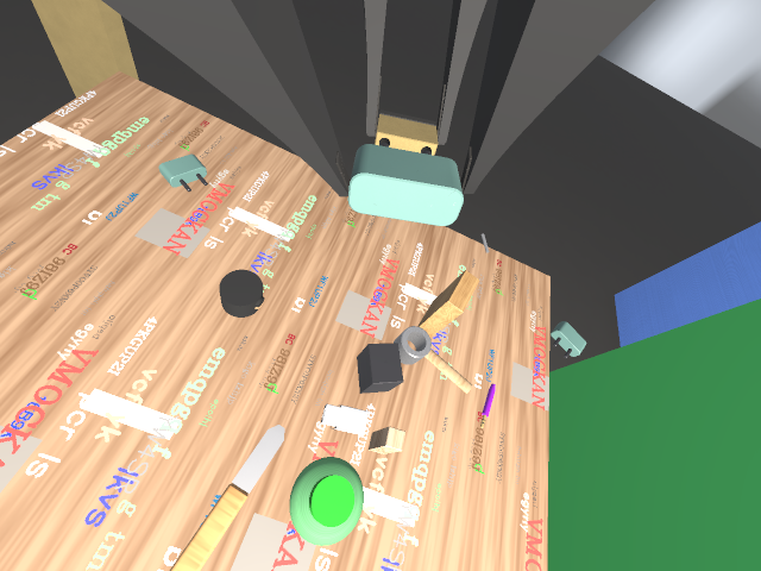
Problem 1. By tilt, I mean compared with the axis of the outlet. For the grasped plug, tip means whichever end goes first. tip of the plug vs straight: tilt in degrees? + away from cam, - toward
+2°
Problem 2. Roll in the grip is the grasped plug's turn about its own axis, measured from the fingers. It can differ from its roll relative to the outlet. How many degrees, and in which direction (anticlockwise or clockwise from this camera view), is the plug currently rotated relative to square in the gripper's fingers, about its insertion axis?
13°, clockwise
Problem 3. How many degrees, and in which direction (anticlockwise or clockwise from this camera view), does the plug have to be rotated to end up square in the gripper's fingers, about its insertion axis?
13°, anticlockwise
